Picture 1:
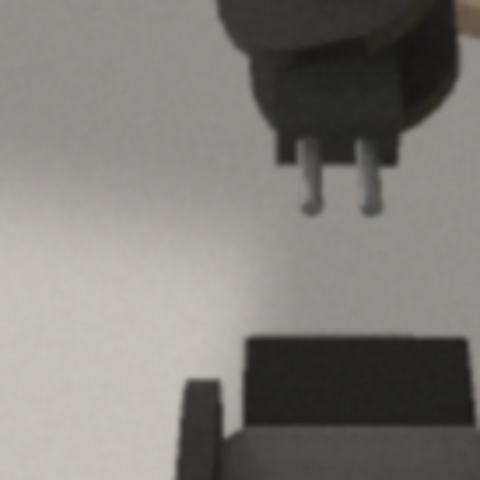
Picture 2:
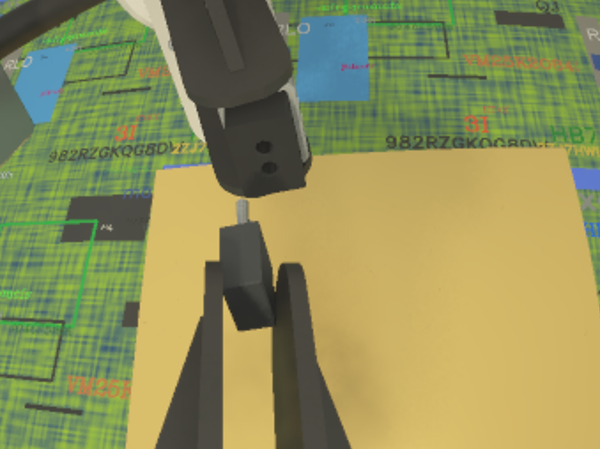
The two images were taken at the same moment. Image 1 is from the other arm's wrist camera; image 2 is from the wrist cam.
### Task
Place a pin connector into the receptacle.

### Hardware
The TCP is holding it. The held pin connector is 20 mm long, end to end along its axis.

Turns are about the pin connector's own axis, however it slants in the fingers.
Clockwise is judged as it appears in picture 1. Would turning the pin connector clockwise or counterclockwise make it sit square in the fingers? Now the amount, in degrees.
counterclockwise, 17°
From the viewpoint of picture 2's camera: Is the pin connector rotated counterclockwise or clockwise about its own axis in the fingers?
counterclockwise
